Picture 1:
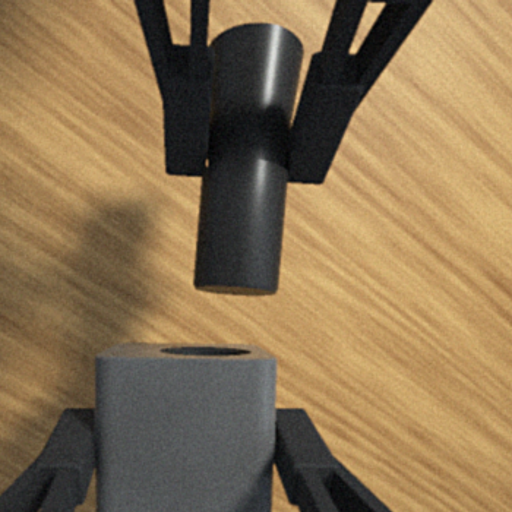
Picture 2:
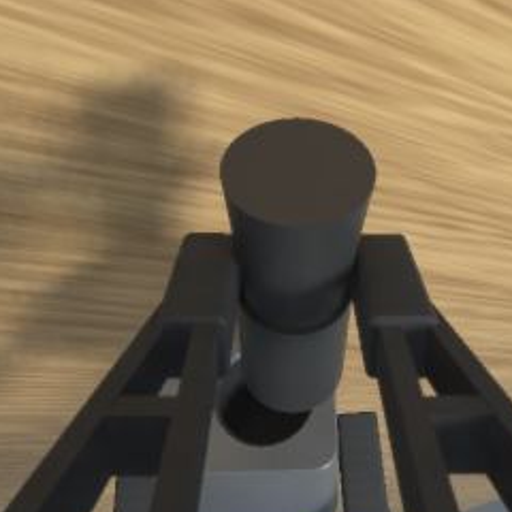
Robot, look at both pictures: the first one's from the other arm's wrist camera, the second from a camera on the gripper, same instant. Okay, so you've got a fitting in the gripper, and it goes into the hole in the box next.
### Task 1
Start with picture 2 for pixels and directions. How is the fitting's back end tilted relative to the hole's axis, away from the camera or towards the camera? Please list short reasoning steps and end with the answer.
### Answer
Tip at (292, 364)
50 mm back along its center line: (297, 183)
If it were straight, that would be at (274, 200)
The difference has a component of 14.6 px away from the camera
At about 5.46 px/mm, that's 14.6 / 5.46 = 2.7 mm
Its back end leans asin(2.7 / 50) = 3° that way, so its tip points towards the camera
So: away
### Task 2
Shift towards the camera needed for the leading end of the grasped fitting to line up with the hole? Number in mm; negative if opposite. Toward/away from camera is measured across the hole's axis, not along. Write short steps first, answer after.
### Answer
Picture 2: tip at (292, 364), hole at (263, 392)
Picture 1: tip at (234, 291), hole at (205, 350)
Let g be the gap along the axis, d the offset away from picture 2's camera, and s the offset to the right in picture 2
s ≈ 6.4 mm
In picture 2 it looks 3.6 mm out along the axis: 0.4 g + 0.91 d - 0.05 s = 3.6
In picture 1 it looks 13.9 mm out along the axis: 0.99 g + 0.1 d + 0.02 s = 13.9
Solving: g = 14.1 mm, d = -1.9 mm
So: -1.9
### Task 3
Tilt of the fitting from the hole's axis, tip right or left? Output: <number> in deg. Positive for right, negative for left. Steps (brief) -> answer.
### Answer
Tip at (292, 364)
50 mm back along its center line: (297, 183)
If it were straight, that would be at (274, 200)
The difference has a component of 25.8 px right
At about 7.1 px/mm, that's 25.8 / 7.1 = 3.6 mm
Its back end leans asin(3.6 / 50) = 4° that way, so its tip points left
So: -4
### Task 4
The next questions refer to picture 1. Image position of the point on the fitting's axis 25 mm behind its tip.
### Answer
(243, 182)
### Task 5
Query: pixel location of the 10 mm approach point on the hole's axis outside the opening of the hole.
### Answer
(205, 308)
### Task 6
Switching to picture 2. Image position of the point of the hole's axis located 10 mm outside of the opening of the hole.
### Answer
(260, 370)
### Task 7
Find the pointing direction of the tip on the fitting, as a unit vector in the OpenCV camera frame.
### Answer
[-0.02, 0.76, 0.65]
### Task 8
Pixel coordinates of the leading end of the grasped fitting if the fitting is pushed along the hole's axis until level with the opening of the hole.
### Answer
(295, 395)
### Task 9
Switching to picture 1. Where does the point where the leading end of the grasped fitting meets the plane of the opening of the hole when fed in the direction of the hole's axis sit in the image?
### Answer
(233, 351)
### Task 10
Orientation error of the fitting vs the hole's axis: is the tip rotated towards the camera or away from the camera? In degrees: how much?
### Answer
4° towards
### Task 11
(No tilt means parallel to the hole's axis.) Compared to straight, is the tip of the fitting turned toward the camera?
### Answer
Yes
